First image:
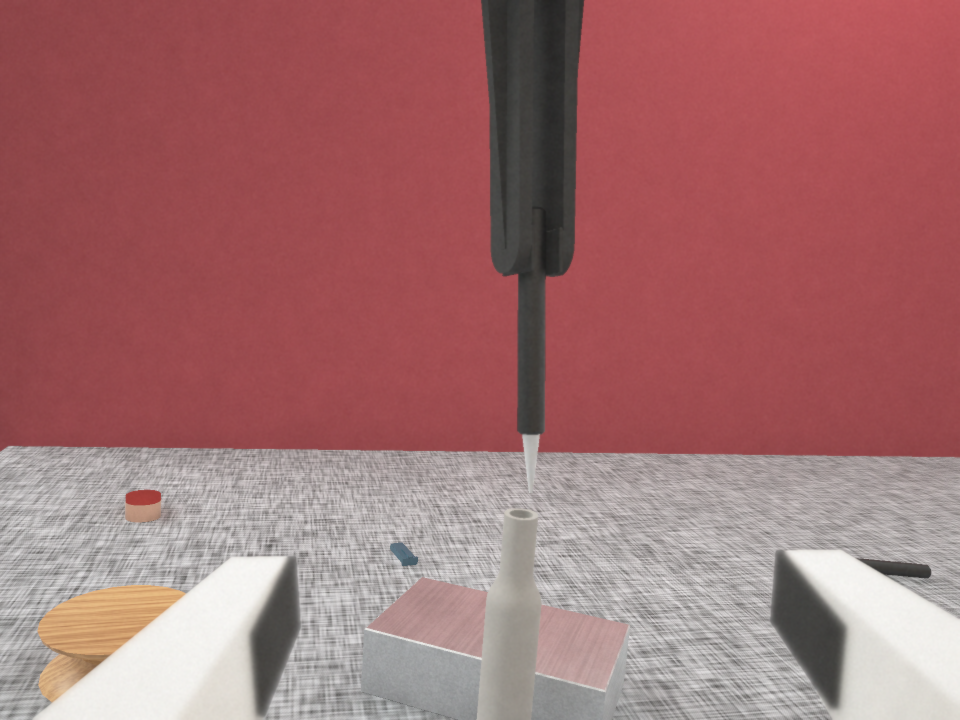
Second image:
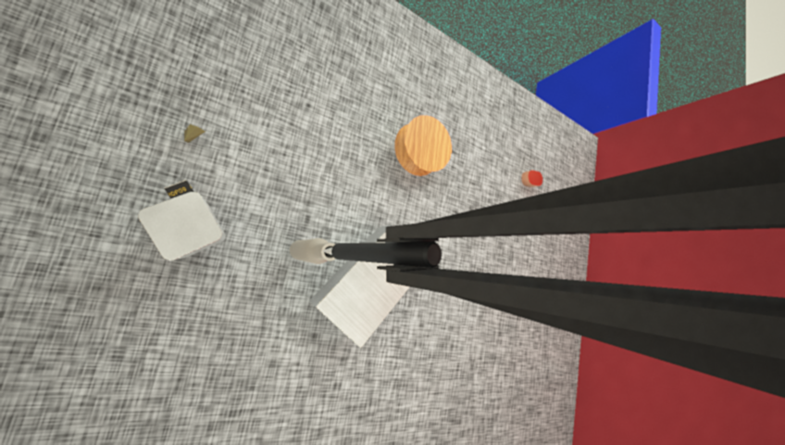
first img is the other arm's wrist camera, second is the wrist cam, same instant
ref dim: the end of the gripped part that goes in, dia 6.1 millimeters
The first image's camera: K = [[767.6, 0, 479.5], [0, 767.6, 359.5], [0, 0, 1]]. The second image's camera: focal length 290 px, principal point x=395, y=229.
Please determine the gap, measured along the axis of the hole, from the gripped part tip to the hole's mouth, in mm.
10.2 mm
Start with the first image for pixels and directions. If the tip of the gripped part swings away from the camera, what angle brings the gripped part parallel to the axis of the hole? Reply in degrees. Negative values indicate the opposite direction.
8
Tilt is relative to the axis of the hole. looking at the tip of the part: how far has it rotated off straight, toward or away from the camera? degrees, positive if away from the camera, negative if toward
-8°
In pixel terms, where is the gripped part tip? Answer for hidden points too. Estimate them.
x=530, y=492
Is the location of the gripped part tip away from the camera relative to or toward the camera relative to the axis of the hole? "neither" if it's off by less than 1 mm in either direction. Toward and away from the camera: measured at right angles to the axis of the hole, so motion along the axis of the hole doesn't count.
toward
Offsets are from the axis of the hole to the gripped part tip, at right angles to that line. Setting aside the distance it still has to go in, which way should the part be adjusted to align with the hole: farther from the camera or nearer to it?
Farther
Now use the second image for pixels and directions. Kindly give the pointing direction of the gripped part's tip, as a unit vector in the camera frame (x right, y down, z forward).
[-0.60, 0.04, 0.80]
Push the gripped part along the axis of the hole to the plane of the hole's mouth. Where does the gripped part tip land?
x=320, y=250
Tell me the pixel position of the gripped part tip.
x=324, y=250
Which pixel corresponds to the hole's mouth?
x=330, y=251
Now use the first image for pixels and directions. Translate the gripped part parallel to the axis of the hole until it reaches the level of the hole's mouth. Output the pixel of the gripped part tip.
x=528, y=520
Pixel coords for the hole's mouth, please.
x=521, y=514
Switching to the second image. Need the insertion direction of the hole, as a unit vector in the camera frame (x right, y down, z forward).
[-0.47, 0.05, 0.88]
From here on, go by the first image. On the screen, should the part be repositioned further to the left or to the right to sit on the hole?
It should be repositioned further to the left.
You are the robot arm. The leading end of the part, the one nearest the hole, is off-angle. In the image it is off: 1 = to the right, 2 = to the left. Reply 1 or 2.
1
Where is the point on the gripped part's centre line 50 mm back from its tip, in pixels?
x=531, y=348
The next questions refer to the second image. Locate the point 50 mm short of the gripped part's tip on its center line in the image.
x=365, y=252
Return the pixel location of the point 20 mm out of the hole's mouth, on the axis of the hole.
x=339, y=252
